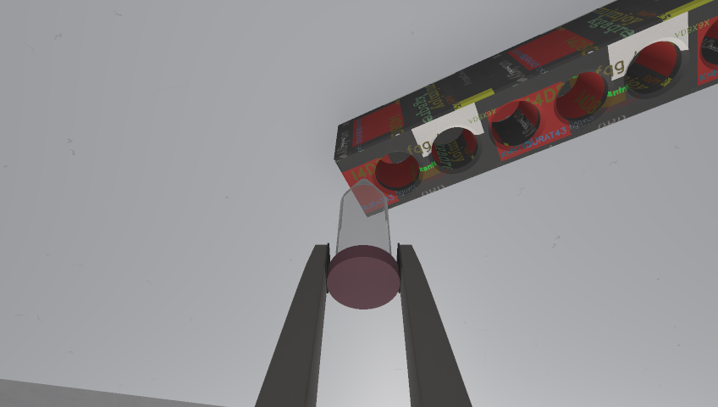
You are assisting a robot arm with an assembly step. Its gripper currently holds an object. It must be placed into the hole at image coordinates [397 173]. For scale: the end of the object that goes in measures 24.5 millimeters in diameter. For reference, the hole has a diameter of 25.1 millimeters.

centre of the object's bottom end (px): (364, 183)
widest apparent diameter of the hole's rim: 45 px
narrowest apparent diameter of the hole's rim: 39 px
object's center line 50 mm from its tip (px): (363, 239)
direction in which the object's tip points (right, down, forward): [0.00, -0.56, 0.83]
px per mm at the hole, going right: 1.8
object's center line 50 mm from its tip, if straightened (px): (364, 239)
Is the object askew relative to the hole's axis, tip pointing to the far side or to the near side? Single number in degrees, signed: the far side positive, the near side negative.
0
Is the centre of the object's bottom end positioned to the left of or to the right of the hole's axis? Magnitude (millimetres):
left, 19 mm
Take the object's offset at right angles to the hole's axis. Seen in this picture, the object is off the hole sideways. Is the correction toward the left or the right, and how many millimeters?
Toward the right, 19 mm
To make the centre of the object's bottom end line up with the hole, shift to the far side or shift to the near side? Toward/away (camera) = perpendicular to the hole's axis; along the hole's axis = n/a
near side
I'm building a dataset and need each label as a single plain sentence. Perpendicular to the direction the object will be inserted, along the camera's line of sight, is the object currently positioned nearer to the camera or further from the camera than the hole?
It is positioned further from the camera.
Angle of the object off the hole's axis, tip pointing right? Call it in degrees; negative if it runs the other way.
0
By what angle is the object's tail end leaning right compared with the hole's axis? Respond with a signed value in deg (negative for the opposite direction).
0
